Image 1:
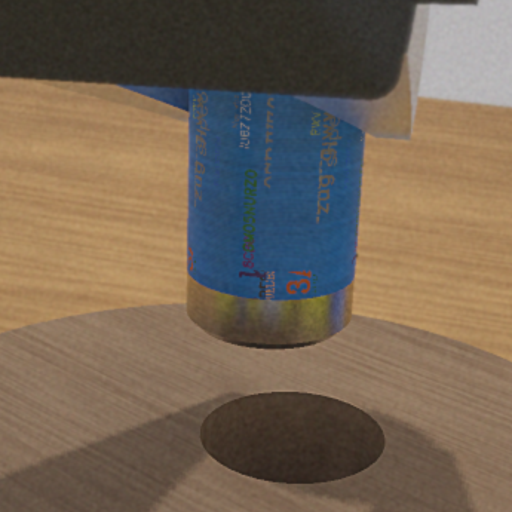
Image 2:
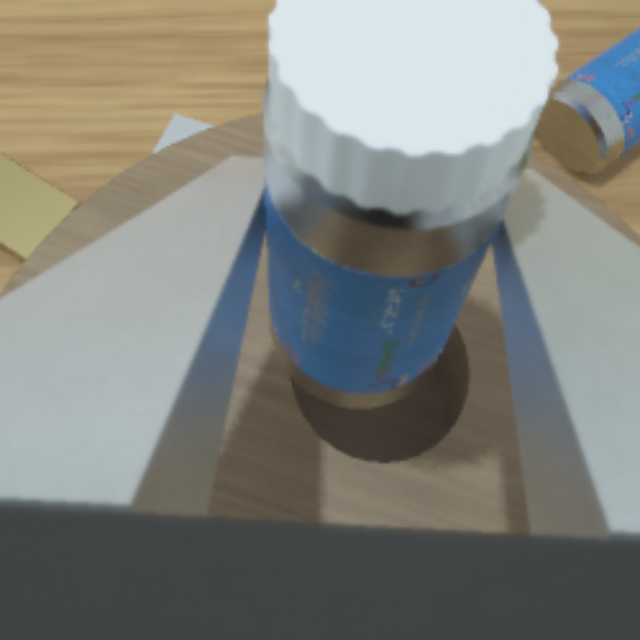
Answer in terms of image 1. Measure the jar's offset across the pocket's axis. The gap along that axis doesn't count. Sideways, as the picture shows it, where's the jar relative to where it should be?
Too far left

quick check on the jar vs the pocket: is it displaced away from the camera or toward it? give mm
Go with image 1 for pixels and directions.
away from the camera, 3 mm
